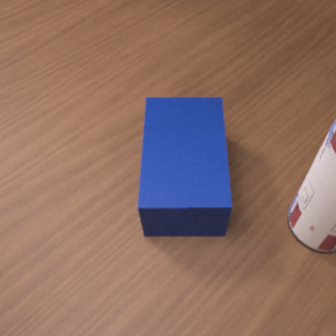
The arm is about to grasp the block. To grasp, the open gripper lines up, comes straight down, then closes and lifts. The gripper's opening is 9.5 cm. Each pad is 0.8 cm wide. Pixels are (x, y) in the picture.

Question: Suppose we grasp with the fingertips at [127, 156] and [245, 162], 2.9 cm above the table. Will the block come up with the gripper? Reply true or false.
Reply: true
